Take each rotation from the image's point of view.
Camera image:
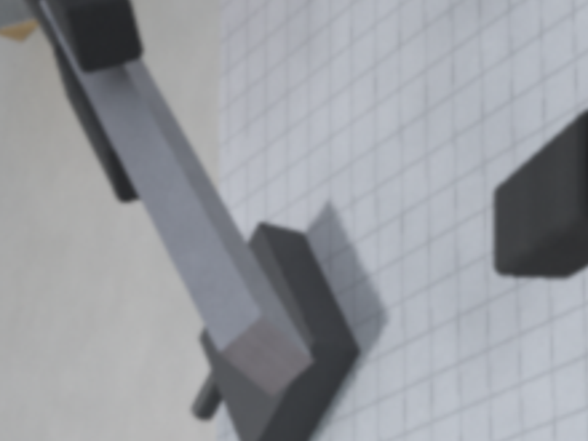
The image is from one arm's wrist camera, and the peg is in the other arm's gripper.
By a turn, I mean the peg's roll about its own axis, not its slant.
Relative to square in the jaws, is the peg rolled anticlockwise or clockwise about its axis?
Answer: Anticlockwise
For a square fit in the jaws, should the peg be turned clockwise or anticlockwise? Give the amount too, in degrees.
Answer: 29 degrees clockwise
